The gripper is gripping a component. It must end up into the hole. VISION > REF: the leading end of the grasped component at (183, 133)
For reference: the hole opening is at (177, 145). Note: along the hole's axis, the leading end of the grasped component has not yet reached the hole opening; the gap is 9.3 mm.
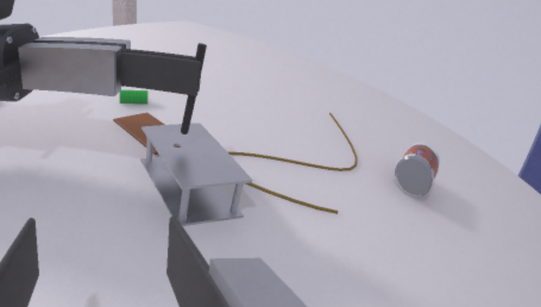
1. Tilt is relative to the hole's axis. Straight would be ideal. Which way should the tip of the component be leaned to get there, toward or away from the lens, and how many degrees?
Toward the lens, 4°
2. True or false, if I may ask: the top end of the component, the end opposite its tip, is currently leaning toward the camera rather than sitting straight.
True
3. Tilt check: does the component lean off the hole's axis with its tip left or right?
Left
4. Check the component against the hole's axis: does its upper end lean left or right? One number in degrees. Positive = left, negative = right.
-6
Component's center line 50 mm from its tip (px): (197, 67)
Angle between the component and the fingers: 96°
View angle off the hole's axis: 63°
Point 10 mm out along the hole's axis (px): (178, 132)
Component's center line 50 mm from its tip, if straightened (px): (189, 64)
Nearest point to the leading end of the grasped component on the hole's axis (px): (178, 133)
